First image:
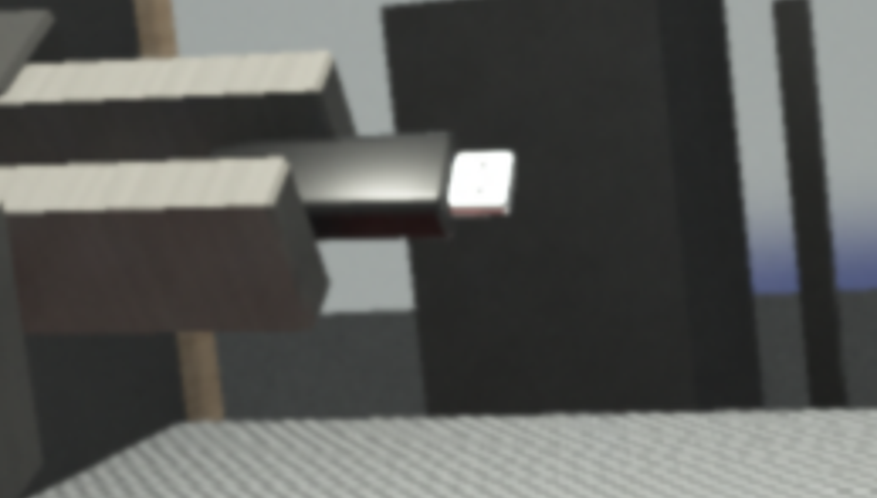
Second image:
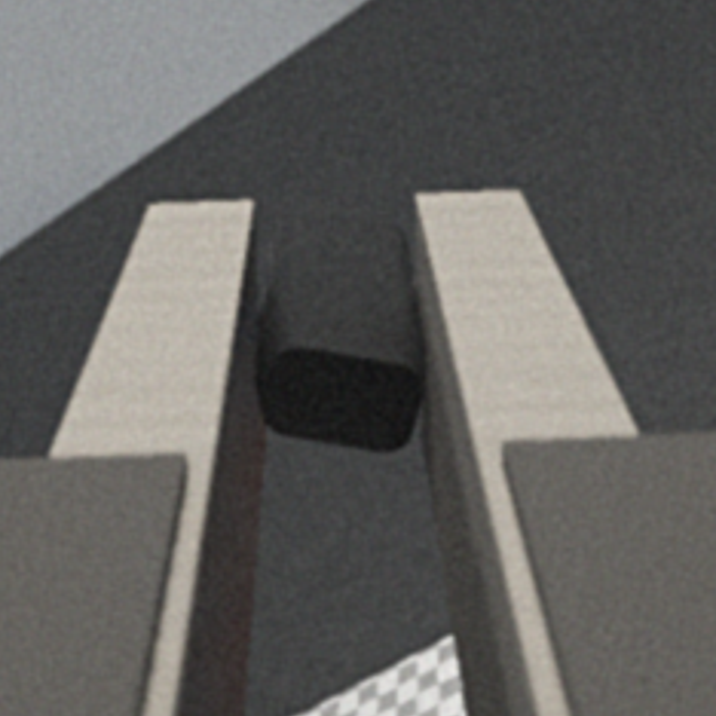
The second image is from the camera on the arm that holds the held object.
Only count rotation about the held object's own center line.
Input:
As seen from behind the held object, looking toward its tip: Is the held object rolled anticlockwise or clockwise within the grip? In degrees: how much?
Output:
Clockwise, 13.2°
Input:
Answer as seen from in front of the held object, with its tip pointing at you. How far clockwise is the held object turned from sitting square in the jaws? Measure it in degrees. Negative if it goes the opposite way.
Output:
-13.2
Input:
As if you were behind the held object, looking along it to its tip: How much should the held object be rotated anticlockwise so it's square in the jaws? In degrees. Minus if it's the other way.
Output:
13.2
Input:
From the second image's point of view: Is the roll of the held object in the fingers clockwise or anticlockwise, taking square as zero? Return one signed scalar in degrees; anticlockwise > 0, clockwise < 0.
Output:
-13.2
